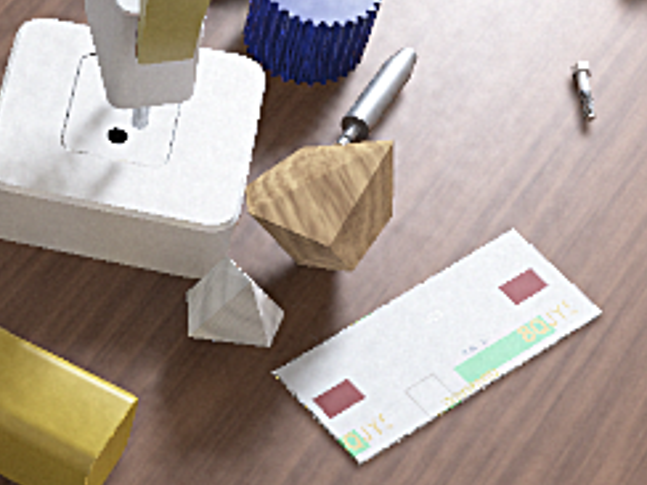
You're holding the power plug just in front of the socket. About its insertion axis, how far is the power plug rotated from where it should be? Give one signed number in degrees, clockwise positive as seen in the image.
-20.1°
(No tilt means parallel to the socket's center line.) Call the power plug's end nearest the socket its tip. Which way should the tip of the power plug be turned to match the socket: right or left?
Left
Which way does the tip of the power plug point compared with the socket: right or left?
Right
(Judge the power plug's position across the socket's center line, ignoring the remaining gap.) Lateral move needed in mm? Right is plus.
-1.7 mm
